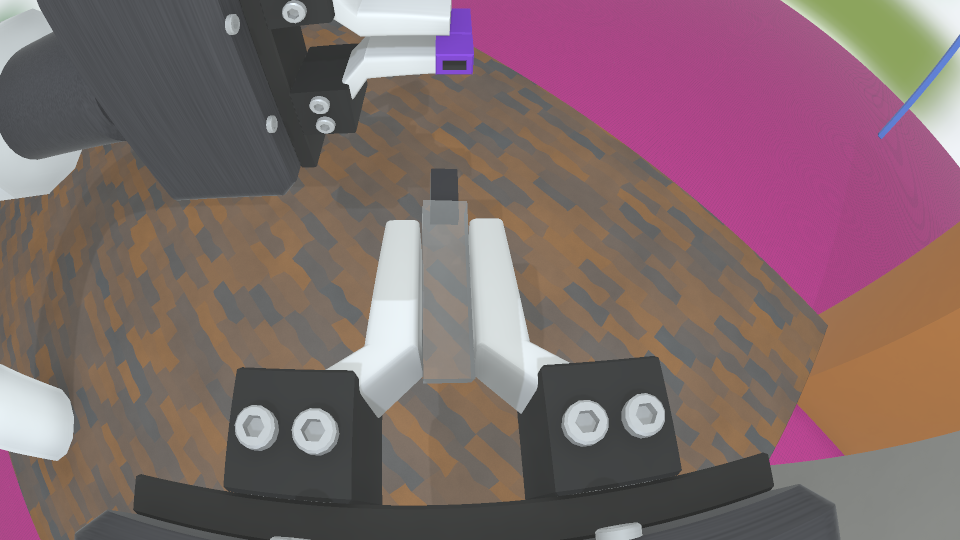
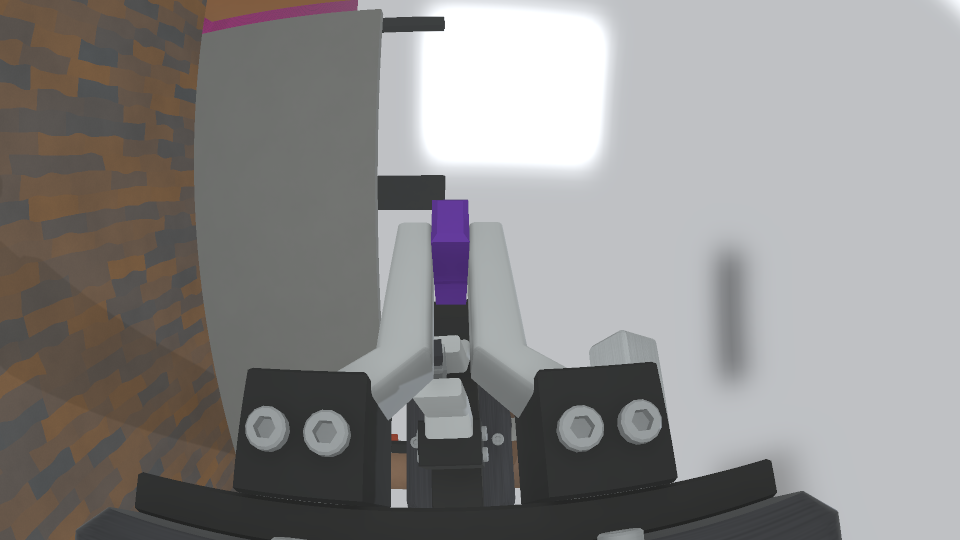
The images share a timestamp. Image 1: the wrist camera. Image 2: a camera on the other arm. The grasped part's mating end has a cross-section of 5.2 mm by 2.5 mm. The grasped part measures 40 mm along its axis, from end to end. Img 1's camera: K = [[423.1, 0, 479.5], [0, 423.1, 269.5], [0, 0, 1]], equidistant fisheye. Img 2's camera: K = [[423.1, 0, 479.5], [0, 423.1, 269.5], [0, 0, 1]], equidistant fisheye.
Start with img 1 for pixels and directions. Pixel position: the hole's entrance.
(454, 65)

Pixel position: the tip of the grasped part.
(443, 172)

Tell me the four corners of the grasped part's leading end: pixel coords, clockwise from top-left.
(431, 168), (457, 169), (456, 176), (430, 175)

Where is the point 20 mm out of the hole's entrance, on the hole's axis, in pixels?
(455, 122)

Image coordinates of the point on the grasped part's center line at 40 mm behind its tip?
(448, 378)

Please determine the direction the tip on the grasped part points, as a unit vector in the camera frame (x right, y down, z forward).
[-0.05, -0.92, 0.39]

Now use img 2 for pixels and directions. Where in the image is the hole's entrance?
(450, 286)

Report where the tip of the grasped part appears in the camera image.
(437, 347)

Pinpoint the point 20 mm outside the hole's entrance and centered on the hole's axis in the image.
(451, 324)

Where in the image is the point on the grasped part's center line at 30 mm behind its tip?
(437, 378)

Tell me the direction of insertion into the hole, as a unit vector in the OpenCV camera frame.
[0.05, -0.52, -0.86]

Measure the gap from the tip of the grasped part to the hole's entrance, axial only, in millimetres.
30.2 mm

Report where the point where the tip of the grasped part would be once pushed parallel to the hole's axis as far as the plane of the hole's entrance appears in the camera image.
(432, 297)

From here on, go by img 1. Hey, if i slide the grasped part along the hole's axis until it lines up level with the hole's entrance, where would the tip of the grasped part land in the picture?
(443, 77)

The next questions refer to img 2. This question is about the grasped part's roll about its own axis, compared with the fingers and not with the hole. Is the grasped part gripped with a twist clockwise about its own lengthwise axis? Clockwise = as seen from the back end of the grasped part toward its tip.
Yes

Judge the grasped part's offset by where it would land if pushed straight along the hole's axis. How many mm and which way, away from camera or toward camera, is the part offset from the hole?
2.4 mm toward the camera.

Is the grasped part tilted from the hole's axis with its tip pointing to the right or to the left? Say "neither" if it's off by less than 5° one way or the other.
neither

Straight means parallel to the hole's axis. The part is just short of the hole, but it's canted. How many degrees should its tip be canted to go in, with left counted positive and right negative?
+3°
